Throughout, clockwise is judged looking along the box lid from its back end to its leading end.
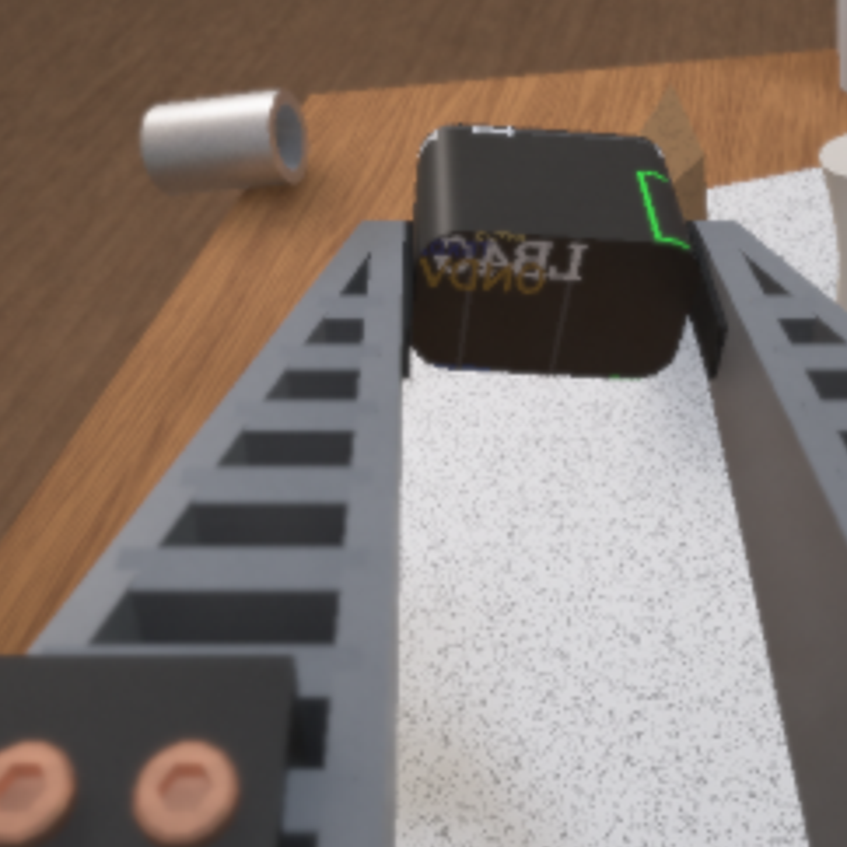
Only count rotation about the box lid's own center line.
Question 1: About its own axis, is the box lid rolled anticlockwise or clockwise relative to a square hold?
Clockwise
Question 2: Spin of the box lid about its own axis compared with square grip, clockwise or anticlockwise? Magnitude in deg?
4 deg clockwise
